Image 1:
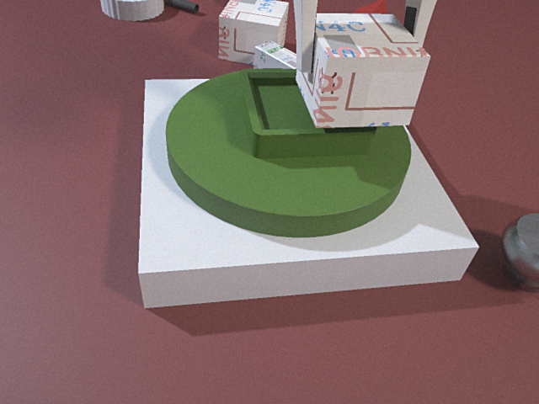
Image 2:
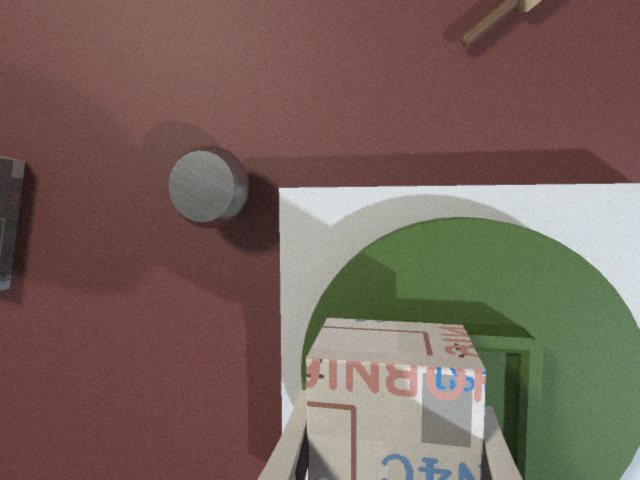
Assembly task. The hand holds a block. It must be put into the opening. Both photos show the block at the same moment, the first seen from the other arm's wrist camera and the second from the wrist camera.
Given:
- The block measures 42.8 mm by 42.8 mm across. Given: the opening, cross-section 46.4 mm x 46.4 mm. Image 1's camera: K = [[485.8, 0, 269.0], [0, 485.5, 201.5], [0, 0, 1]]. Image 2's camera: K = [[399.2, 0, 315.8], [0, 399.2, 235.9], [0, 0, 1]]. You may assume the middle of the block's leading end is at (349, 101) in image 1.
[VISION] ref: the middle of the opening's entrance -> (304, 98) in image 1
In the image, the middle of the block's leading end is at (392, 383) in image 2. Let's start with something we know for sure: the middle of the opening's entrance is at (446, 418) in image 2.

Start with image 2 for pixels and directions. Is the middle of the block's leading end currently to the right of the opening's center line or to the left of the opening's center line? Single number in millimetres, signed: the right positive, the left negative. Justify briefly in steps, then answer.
Leading end at (392, 383), opening at (446, 418)
Gap along the axis ≈ 5.8 mm
Pushed straight in, it lands at (392, 376)
Its miss has a component of 48.5 px to the left
Scale that way ≈ 3.01 px/mm
Offset = 48.5 / 3.01 = 16.1 mm
Final answer: -16.1
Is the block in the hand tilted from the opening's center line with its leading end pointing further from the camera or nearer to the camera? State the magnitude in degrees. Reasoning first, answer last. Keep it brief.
If it were straight, the block would be seen about 25° from end-on
It's seen about 26° from end-on
Its rear end leans 26 - 25 = 1° further from the camera, so its leading end points nearer to the camera
Final answer: nearer, 1 deg
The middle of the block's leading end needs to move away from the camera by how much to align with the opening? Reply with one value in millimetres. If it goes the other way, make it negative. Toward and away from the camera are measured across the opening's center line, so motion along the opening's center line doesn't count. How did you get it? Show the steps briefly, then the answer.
Image 2: leading end at (392, 383), opening at (446, 418)
Image 1: leading end at (349, 101), opening at (304, 98)
Let g be the gap along the axis, d the offset away from image 2's camera, and s the offset to the right in image 2
s ≈ -16.1 mm
In image 2 it looks -12.1 mm out along the axis: 0.48 g + 0.87 d + 0.09 s = -12.1
In image 1 it looks 1.2 mm out along the axis: 0.85 g + 0.47 d - 0.22 s = 1.2
Solving: g = 5.8 mm, d = -15.4 mm
Final answer: 15.4
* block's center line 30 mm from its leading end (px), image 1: (362, 40)
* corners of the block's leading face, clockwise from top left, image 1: (296, 80), (377, 79), (407, 125), (316, 128)
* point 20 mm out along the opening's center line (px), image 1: (310, 60)
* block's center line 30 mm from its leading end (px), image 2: (391, 439)
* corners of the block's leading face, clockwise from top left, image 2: (328, 318), (460, 325), (456, 450), (329, 436)
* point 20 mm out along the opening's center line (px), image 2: (455, 454)
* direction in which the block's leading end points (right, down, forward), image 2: [0.19, -0.11, 0.98]
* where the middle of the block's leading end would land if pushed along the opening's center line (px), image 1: (346, 112)
